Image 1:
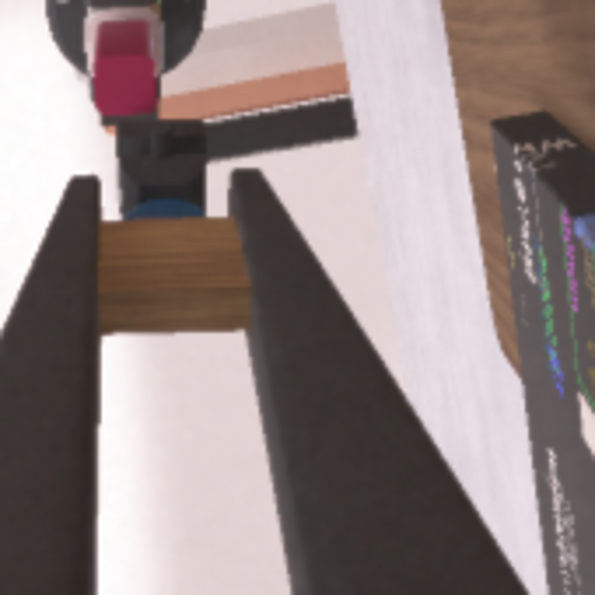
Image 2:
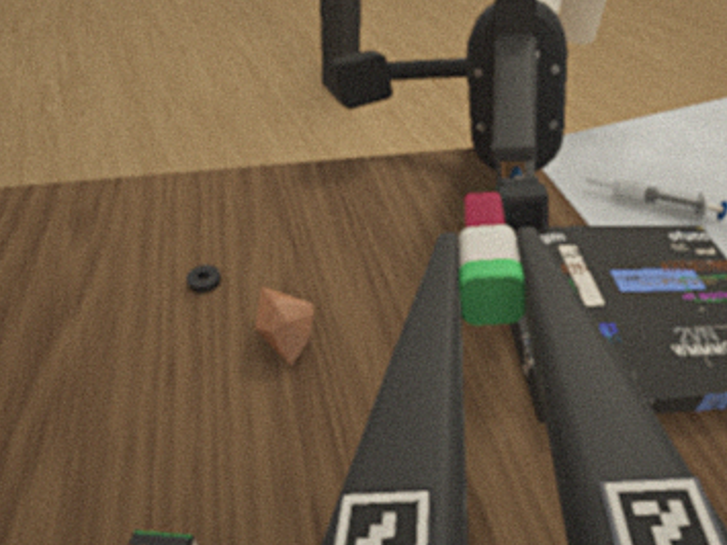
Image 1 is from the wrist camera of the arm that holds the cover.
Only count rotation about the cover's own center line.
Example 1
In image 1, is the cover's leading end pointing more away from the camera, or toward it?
away
